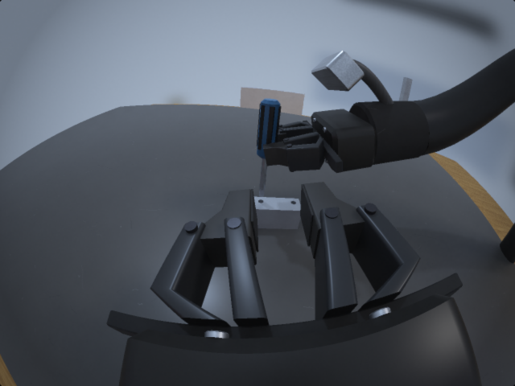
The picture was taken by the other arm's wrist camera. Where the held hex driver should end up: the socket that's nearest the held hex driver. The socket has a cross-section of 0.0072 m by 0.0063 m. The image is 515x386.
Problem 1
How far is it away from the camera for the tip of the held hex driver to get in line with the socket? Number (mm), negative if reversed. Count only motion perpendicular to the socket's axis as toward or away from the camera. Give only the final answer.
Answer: -0.1
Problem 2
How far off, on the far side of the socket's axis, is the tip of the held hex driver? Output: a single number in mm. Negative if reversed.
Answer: +0.1
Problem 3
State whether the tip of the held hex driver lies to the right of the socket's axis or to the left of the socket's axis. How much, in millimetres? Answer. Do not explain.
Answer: 0.0 mm
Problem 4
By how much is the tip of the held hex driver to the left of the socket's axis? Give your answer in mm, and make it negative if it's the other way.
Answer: 0.0
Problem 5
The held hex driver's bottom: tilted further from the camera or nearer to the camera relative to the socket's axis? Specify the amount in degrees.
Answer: 0°
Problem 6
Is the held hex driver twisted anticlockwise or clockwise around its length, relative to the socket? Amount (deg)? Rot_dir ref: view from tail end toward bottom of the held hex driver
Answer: Hard to tell from this view: somewhere between 30° clockwise and 41° anticlockwise. A closer look or another angle would help.
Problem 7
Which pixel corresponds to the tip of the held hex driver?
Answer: [261, 195]
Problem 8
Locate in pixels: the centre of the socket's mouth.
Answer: [260, 201]
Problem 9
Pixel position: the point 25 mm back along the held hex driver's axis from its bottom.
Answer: [263, 177]
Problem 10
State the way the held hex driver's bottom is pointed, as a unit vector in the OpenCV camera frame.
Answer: [-0.07, 0.81, 0.58]
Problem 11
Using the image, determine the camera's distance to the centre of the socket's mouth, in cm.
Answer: 23.4 cm
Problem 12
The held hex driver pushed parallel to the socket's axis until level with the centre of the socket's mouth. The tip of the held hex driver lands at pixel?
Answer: [260, 201]
